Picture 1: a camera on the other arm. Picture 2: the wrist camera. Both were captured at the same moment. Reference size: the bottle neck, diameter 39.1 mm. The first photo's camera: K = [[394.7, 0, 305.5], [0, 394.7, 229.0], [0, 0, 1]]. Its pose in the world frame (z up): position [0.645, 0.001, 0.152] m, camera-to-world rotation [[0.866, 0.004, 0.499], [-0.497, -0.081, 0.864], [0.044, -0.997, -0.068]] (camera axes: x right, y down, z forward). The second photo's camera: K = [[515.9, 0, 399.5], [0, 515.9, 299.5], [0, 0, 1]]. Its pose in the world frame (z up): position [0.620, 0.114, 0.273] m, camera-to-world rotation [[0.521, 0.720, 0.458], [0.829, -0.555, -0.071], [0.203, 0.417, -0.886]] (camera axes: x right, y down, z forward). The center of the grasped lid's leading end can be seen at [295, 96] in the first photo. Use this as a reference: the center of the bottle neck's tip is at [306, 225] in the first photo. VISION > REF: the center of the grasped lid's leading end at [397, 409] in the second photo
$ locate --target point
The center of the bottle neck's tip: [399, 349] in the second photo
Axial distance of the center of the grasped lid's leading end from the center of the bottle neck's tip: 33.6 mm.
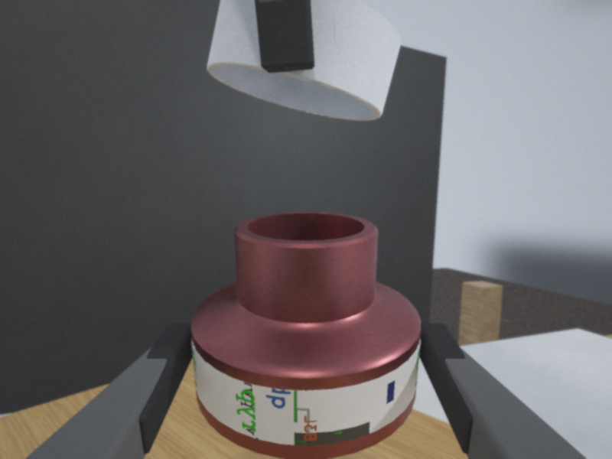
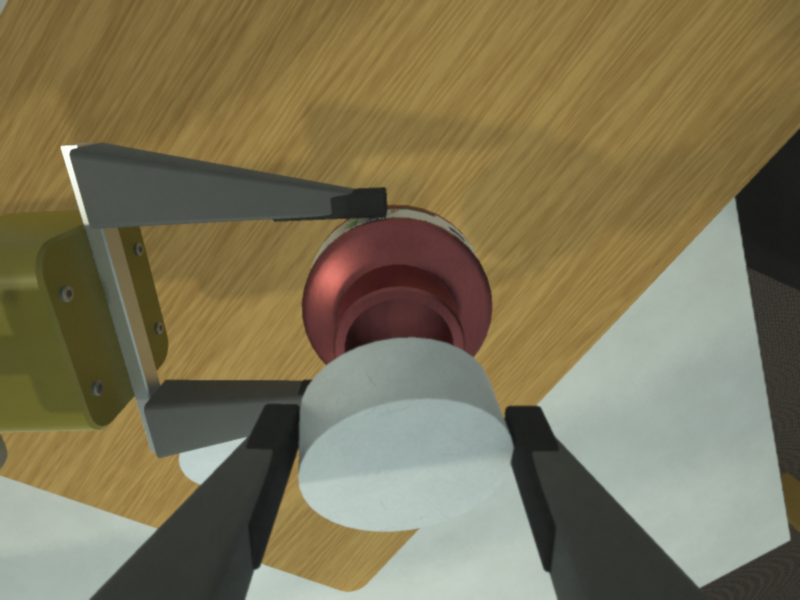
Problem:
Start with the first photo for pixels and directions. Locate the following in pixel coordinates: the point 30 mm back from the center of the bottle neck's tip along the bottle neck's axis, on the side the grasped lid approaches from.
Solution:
[306, 111]

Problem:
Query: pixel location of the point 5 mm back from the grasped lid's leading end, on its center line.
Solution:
[299, 76]

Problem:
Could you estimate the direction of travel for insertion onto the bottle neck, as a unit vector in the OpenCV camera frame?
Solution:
[0.00, 0.97, 0.24]

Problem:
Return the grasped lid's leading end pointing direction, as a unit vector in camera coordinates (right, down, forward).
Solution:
[-0.24, 0.96, 0.14]

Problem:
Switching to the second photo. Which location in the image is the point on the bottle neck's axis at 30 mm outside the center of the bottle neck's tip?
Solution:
[402, 409]

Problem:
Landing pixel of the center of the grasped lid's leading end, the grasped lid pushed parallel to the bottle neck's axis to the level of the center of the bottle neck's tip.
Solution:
[395, 341]

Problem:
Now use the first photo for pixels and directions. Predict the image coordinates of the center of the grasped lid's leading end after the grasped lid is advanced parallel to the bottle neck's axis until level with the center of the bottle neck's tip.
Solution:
[295, 226]

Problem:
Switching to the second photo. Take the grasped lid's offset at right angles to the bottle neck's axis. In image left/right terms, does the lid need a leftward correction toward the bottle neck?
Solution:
No

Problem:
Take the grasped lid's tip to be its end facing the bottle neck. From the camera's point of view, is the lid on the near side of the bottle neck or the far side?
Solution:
The near side.

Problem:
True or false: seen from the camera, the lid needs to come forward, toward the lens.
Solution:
False

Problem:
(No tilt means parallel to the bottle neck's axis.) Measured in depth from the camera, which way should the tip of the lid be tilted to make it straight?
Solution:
Away from the camera

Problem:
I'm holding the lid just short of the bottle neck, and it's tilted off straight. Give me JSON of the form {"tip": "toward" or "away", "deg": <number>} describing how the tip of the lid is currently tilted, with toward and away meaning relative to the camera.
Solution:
{"tip": "toward", "deg": 14}

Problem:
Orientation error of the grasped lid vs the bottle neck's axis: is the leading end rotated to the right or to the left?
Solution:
left

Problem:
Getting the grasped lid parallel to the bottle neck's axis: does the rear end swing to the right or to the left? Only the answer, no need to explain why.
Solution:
left

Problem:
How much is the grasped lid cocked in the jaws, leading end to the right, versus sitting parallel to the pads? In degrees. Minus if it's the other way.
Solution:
-8
